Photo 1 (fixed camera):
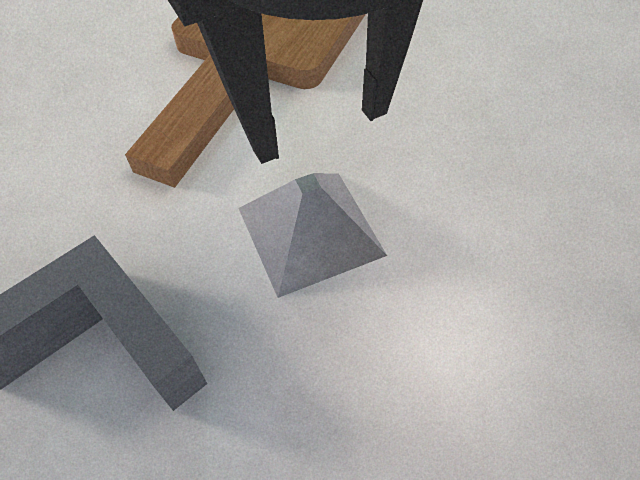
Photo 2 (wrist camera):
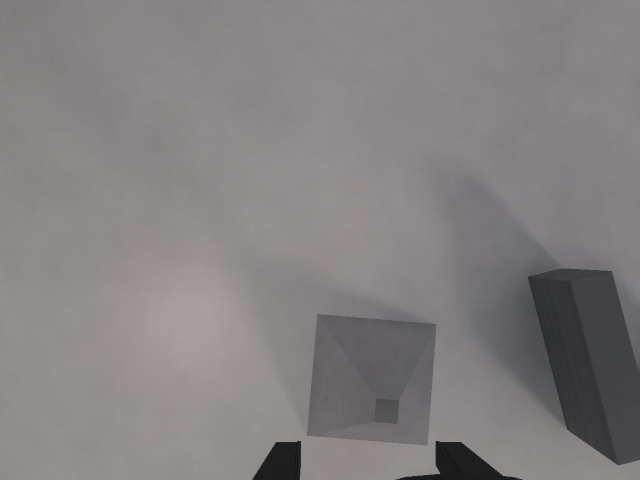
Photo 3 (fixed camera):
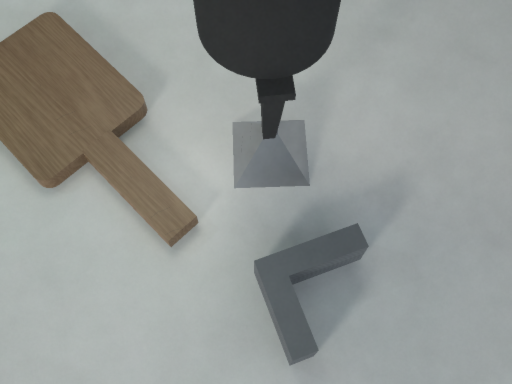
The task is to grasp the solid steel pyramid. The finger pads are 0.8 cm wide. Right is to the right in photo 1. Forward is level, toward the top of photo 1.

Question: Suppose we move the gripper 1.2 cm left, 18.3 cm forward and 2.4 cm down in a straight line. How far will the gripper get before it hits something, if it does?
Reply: All the way
